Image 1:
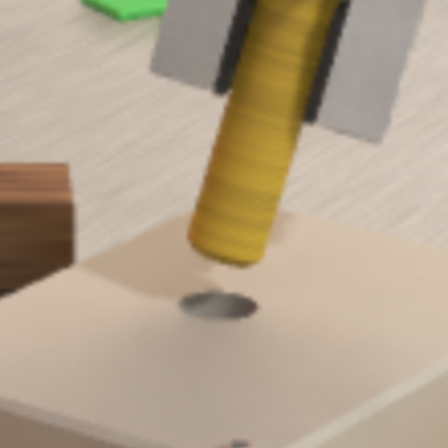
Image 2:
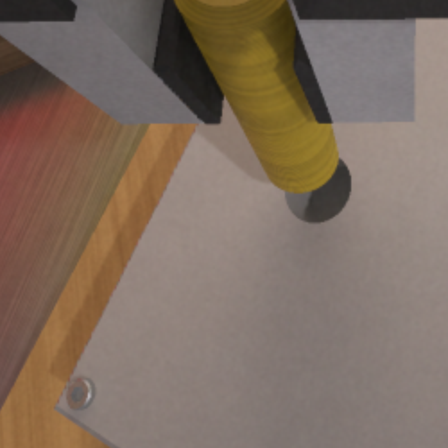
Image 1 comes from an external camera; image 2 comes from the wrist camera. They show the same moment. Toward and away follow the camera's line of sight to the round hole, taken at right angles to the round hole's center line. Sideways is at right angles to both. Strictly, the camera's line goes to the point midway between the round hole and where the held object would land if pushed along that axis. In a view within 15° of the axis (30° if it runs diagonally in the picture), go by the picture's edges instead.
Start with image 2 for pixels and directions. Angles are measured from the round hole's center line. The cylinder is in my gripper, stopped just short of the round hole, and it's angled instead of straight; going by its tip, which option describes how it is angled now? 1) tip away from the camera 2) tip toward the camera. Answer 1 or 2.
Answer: 1
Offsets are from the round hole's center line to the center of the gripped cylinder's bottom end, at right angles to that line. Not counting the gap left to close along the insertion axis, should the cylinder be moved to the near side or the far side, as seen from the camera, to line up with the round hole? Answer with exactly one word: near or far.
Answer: near
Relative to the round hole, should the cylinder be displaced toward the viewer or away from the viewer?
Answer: Toward the viewer
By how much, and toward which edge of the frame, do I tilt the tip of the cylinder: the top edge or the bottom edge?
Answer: 15° toward the top edge
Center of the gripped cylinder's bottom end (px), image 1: [221, 257]
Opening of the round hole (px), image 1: [217, 306]
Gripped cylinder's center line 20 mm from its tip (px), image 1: [254, 146]
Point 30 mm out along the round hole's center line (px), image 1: [219, 137]
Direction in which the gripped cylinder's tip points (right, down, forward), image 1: [-0.25, 0.96, 0.15]
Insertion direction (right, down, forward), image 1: [0.03, 0.97, 0.23]
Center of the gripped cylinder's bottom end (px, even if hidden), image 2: [302, 161]
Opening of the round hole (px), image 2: [317, 186]
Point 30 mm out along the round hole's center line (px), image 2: [239, 148]
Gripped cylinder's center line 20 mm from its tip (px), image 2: [283, 110]
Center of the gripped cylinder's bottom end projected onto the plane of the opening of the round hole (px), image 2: [318, 170]
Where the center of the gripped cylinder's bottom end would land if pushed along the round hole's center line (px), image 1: [221, 299]
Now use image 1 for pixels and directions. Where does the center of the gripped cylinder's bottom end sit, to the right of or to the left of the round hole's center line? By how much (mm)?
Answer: Right, 0.6 mm
